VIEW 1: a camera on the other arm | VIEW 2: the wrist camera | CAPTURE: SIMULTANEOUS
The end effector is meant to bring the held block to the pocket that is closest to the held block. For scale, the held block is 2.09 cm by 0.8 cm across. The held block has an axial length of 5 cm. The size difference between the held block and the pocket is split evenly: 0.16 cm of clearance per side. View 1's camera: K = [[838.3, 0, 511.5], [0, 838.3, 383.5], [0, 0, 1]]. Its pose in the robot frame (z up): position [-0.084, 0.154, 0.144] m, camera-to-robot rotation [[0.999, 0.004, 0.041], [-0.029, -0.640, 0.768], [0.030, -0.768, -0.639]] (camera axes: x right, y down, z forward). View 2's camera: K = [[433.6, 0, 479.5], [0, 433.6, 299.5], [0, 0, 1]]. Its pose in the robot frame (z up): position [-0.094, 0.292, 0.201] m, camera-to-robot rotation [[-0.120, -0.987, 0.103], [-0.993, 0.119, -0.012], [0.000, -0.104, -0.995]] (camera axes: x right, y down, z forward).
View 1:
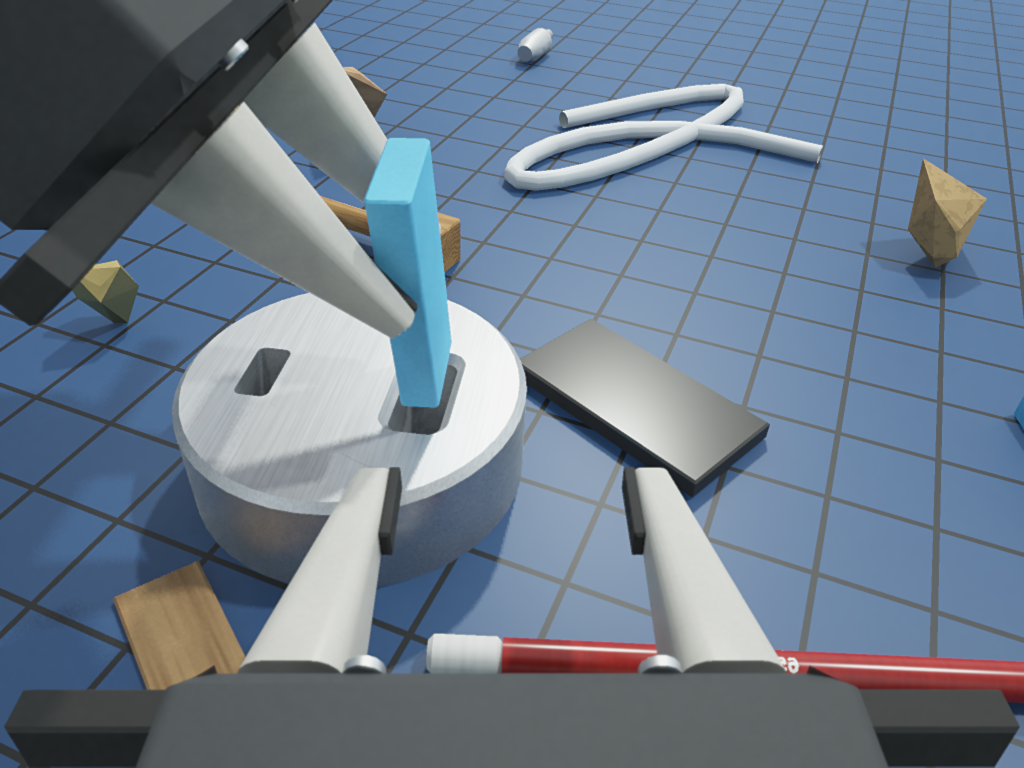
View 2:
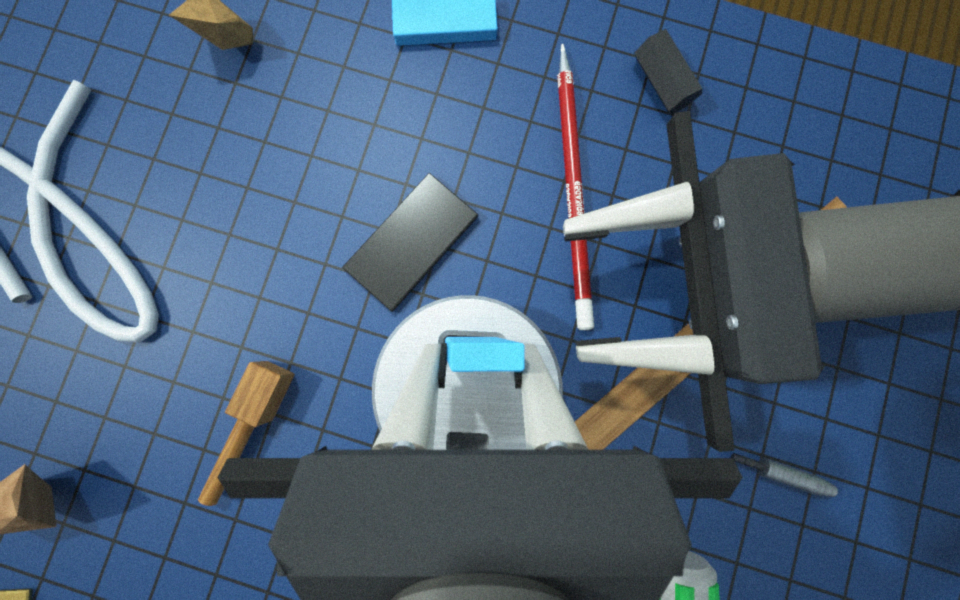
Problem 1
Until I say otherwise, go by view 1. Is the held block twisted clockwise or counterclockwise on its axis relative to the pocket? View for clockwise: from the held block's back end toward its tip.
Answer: Counterclockwise

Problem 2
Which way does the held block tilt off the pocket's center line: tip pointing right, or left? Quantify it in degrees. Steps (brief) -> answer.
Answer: Tip at [427, 372]
50 mm back along its center line: [398, 167]
If it were straight, that would be at [417, 153]
The difference has a component of 20.4 px left
At about 5.74 px/mm, that's 20.4 / 5.74 = 3.6 mm
Its back end leans asin(3.6 / 50) = 4° that way, so its tip points right
=> Right, 4°

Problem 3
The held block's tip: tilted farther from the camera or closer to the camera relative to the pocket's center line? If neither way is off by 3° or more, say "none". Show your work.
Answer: Tip at [427, 372]
50 mm back along its center line: [398, 167]
If it were straight, that would be at [417, 153]
The difference has a component of 11.7 px closer to the camera
At about 2.48 px/mm, that's 11.7 / 2.48 = 4.7 mm
Its back end leans asin(4.7 / 50) = 5° that way, so its tip points farther from the camera
=> Farther

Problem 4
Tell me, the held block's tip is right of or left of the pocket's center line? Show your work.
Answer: Tip at [427, 372], pocket at [423, 389]
Gap along the axis ≈ 4.9 mm
Pushed straight in, it lands at [428, 390]
Its miss has a component of 4.7 px right
Scale that way ≈ 4.58 px/mm
Offset = 4.7 / 4.58 = 1.0 mm
=> Right
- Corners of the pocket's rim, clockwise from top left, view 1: [411, 353], [459, 359], [437, 429], [384, 423]
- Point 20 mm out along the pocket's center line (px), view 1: [420, 314]
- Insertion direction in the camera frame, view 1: [-0.03, 0.77, 0.64]
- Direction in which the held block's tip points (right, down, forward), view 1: [0.03, 0.70, 0.71]
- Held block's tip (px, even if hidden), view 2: [472, 347]
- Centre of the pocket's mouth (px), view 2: [472, 349]
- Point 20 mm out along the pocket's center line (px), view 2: [471, 350]
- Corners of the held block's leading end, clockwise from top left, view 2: [446, 338], [497, 338], [497, 356], [446, 356]
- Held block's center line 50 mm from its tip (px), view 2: [488, 357]
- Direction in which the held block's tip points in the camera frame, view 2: [-0.11, 0.05, 0.99]
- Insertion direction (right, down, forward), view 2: [0.00, 0.10, 0.99]
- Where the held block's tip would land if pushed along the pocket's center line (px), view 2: [472, 347]

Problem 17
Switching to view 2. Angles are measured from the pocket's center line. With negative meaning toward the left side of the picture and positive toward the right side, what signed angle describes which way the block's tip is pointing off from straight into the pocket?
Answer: -6°
